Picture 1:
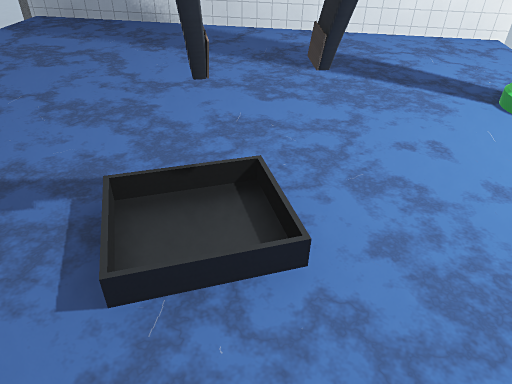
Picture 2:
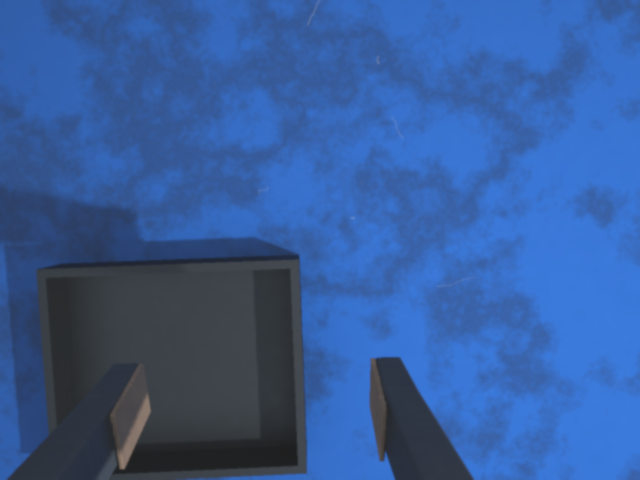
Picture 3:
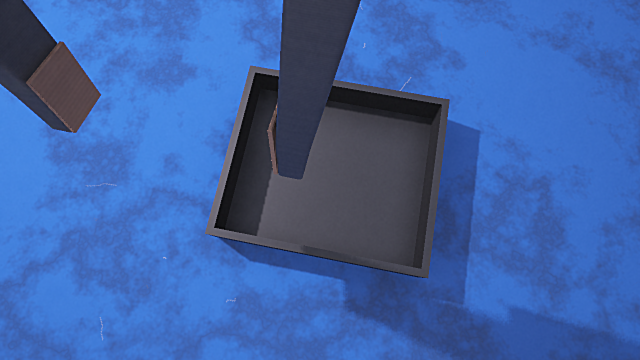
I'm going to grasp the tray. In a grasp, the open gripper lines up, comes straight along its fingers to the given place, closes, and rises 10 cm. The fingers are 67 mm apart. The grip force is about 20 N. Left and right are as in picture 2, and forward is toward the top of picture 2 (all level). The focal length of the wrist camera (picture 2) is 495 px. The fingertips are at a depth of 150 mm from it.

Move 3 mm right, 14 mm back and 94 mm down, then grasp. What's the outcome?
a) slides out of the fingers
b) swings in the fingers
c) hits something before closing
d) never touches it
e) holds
e

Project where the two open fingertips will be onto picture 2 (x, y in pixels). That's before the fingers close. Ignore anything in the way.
(216, 346) and (352, 343)

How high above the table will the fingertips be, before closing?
10 mm
